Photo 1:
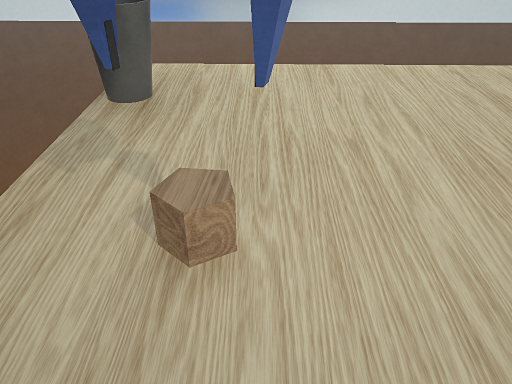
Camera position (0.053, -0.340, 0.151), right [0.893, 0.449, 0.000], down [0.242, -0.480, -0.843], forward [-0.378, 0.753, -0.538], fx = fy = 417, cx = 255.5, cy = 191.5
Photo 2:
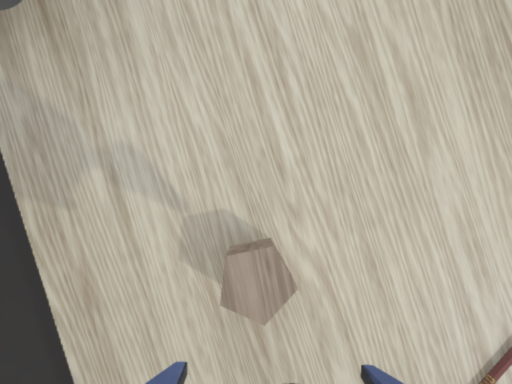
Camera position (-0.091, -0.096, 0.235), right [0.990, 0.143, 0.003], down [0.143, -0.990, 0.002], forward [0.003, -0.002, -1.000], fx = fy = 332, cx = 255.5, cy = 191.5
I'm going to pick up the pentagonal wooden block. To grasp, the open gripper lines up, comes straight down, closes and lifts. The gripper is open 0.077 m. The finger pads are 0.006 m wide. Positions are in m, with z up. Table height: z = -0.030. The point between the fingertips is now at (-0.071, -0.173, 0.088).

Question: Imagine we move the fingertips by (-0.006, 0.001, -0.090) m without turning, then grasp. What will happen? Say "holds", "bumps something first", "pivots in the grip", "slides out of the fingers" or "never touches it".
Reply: holds
